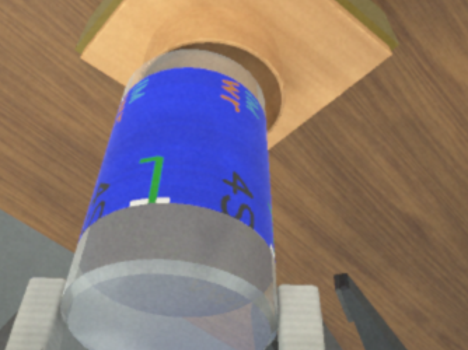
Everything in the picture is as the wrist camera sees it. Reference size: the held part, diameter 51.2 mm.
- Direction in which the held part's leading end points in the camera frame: [0.05, -0.61, 0.79]
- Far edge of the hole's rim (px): [204, 151]

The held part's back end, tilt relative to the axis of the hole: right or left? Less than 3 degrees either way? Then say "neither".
neither
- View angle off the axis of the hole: 40 degrees

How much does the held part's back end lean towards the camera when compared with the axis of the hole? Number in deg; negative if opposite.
0

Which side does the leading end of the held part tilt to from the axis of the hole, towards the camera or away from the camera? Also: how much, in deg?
0 degrees

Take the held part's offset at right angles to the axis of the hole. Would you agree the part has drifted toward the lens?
Yes
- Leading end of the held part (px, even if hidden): [194, 105]

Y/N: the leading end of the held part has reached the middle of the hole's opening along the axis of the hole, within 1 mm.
No
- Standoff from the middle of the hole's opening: 4.5 mm
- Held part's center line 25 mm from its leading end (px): [188, 154]
